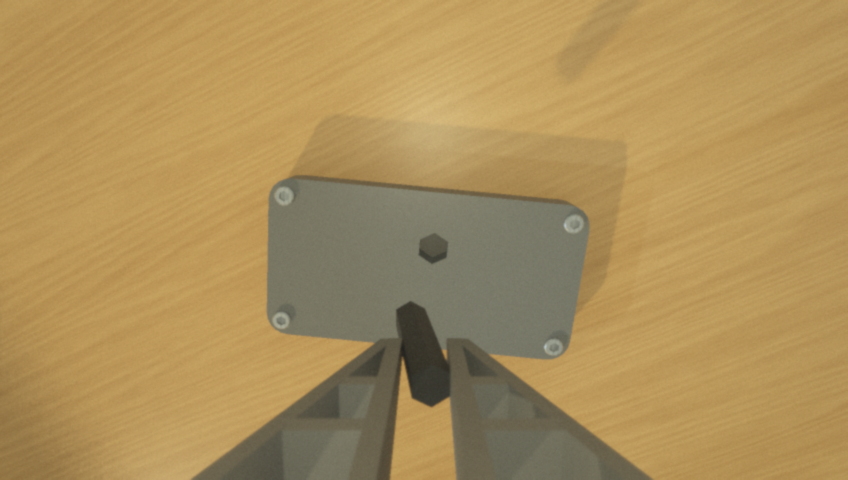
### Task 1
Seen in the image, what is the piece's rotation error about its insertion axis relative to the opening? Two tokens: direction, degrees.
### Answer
anticlockwise 5
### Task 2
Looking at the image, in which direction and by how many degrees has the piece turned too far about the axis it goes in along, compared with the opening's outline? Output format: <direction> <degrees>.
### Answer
counterclockwise 5
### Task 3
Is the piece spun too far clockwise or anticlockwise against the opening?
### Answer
anticlockwise
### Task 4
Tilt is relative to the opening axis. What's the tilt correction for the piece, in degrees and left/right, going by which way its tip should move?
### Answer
9° right
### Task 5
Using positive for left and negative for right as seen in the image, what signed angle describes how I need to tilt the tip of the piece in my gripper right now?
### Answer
-9°
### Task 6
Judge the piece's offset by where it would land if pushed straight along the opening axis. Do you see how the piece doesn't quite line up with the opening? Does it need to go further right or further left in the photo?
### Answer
It needs to go further right.
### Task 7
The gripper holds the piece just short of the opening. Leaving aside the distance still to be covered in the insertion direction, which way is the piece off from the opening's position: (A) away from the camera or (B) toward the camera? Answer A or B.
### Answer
A
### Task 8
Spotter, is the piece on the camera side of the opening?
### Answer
No
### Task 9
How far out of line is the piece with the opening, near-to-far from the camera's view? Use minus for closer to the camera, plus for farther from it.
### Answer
+12 mm
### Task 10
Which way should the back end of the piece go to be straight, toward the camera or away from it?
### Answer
Away from the camera, by 3°.
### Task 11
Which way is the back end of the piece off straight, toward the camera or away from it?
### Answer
Toward the camera, by 3°.
